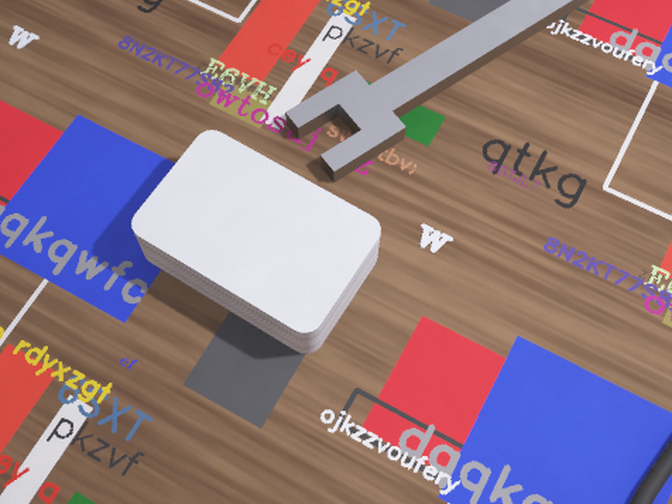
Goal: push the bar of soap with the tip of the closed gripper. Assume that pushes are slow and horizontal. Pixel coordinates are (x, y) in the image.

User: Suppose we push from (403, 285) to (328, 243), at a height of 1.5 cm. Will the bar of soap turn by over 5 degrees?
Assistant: Yes
